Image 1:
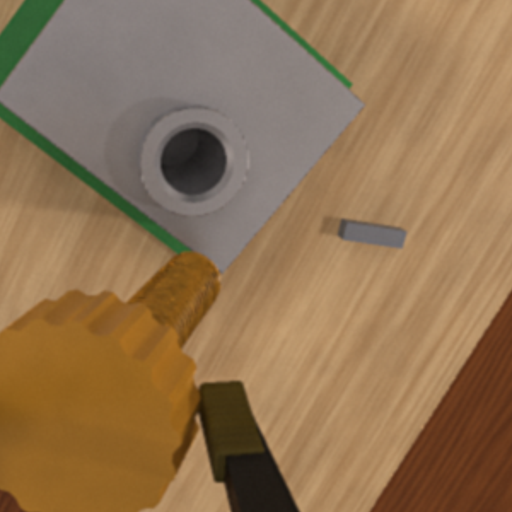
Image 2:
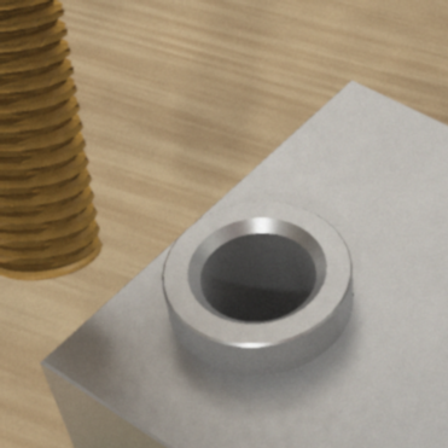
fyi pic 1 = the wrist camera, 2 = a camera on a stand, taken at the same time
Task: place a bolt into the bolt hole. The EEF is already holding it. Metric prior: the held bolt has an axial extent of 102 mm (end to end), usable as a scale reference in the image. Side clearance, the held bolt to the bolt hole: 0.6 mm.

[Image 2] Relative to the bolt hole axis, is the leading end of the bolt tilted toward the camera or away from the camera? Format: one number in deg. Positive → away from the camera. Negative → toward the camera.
-22
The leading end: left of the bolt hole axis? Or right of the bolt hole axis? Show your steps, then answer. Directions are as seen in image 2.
Leading end at [46, 257], bolt hole at [257, 269]
Gap along the axis ≈ 4.9 mm
Pushed straight in, it lands at [52, 274]
Its miss has a component of 200.6 px left
Scale that way ≈ 5.66 px/mm
Offset = 200.6 / 5.66 = 35.4 mm
=> Left
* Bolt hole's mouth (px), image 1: [194, 163]
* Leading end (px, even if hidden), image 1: [192, 280]
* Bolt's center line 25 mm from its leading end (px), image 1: [170, 305]
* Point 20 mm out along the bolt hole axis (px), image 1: [205, 174]
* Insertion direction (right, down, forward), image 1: [-0.09, -0.32, 0.94]
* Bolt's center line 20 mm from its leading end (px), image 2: [26, 150]
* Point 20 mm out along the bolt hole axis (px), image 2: [247, 191]
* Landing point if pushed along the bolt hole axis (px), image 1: [189, 275]
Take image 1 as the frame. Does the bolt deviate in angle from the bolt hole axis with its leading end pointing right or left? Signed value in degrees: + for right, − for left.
23
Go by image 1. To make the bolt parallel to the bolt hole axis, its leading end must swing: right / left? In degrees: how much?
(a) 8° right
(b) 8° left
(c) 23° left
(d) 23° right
c
